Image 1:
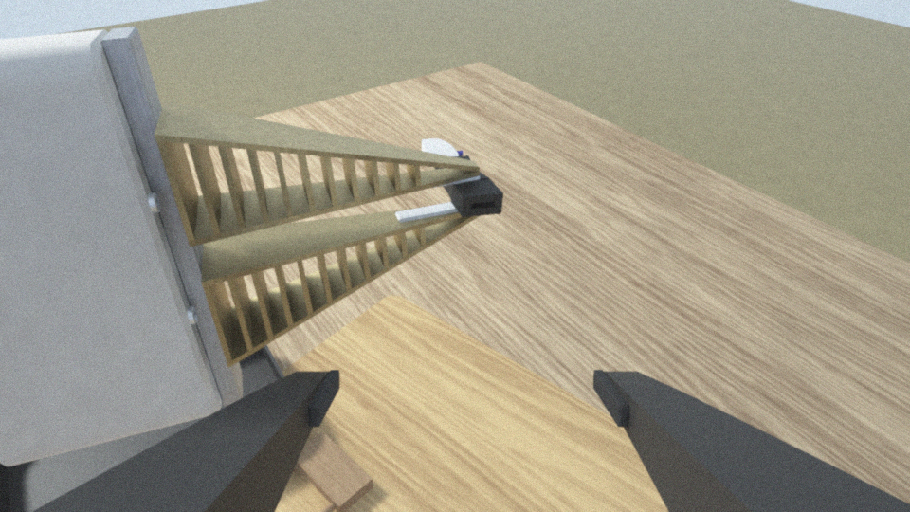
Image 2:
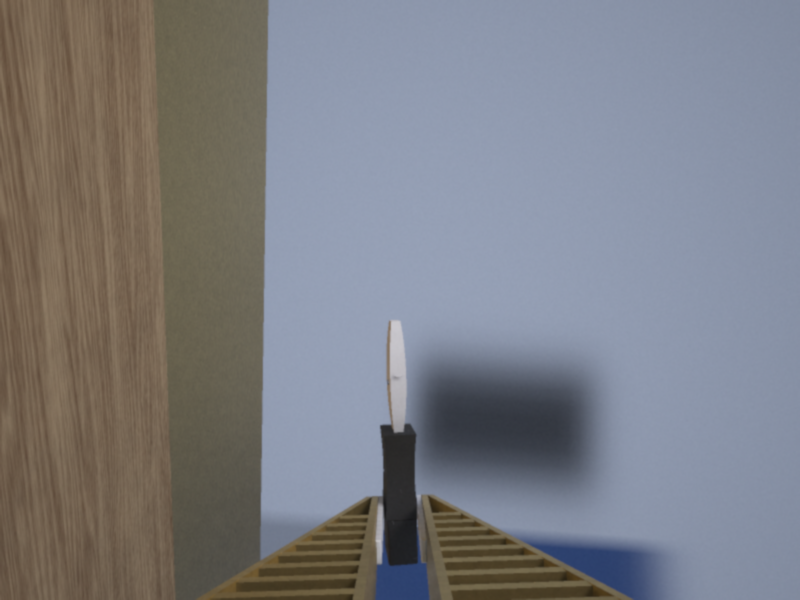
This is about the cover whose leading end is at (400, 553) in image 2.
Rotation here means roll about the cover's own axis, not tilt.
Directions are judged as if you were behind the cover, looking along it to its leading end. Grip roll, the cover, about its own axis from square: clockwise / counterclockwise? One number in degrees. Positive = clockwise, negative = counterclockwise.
-6
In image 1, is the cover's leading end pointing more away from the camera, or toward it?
Toward
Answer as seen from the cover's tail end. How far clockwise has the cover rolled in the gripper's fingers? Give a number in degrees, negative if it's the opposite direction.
-6
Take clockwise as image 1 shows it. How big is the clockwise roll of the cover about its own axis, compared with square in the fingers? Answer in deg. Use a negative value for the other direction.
6
